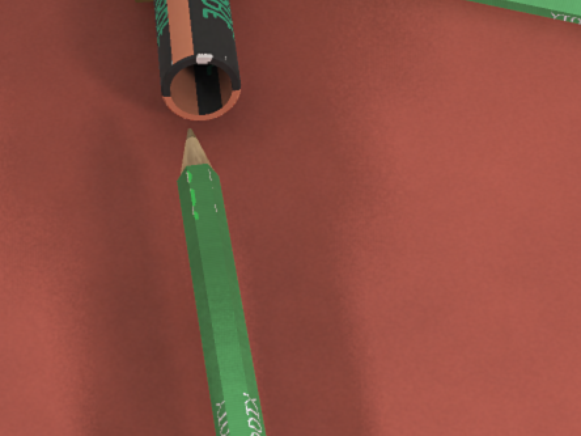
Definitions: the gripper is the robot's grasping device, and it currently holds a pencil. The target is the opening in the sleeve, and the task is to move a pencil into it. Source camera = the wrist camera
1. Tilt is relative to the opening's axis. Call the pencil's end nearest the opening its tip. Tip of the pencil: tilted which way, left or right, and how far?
3° to the left

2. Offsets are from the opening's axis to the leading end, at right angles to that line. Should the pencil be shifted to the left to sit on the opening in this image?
No

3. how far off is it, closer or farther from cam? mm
closer, 1.5 mm
